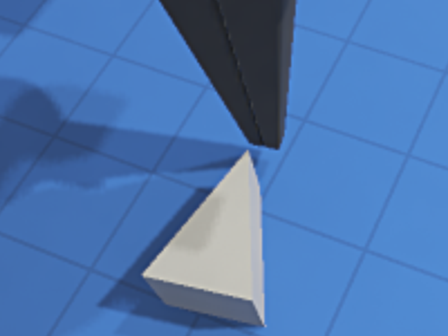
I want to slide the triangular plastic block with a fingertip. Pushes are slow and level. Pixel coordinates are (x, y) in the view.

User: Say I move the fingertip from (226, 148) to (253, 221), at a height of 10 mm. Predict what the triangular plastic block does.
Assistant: It slides, and turns clockwise by about 35° (seen from above).
